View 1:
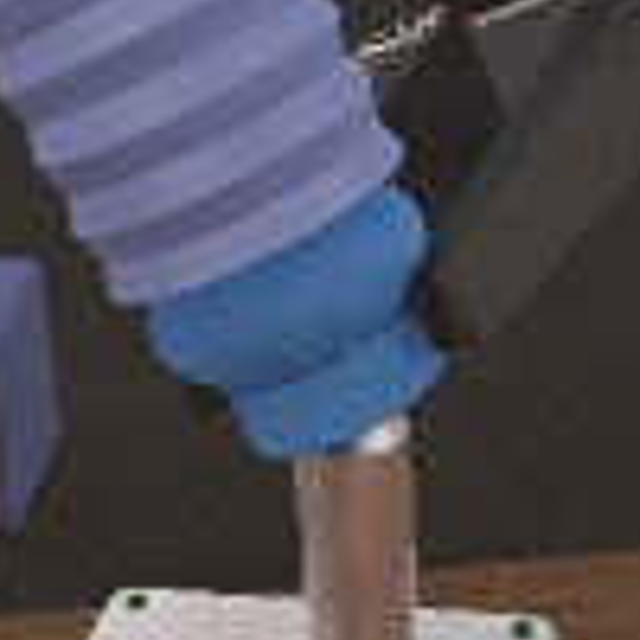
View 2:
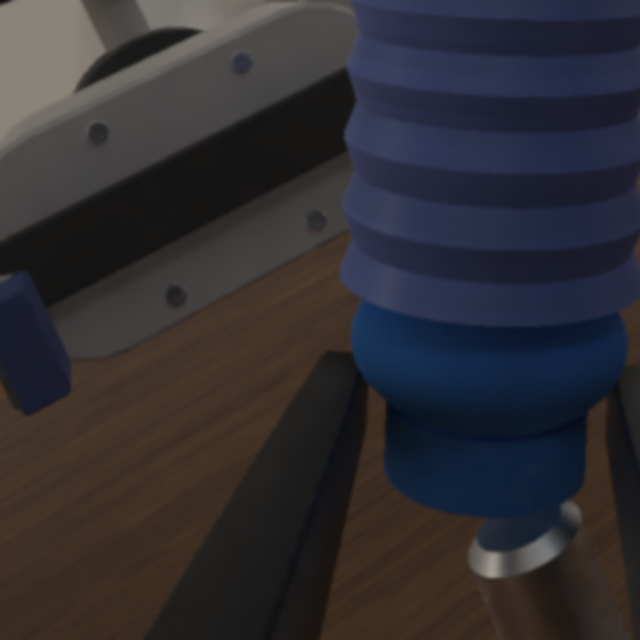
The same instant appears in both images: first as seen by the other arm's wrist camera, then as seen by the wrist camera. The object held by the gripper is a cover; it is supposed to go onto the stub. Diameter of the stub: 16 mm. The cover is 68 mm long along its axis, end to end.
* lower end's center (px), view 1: (349, 400)
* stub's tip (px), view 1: (349, 414)
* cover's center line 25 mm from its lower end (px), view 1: (262, 232)
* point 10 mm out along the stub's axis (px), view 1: (345, 348)
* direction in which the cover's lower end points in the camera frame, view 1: [0.43, 0.84, 0.32]
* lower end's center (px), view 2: (484, 469)
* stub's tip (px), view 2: (519, 522)
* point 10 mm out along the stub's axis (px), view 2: (491, 454)
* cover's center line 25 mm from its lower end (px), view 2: (491, 286)
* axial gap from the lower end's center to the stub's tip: 5.5 mm
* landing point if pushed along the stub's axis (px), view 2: (499, 506)
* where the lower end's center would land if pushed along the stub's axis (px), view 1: (351, 437)

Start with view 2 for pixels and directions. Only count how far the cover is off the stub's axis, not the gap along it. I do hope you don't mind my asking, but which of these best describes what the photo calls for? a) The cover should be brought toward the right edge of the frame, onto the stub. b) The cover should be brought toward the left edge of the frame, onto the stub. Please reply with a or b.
a

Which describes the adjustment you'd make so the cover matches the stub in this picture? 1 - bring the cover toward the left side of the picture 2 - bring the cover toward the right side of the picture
2

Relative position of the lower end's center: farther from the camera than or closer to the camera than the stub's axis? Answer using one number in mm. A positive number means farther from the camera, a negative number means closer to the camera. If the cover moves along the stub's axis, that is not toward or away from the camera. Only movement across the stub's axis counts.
6.2

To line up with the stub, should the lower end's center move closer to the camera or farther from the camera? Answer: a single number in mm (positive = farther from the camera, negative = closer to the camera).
-6.2

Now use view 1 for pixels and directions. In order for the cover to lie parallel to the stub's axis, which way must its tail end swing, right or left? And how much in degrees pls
23 deg right

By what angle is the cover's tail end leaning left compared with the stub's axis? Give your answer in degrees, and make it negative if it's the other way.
23
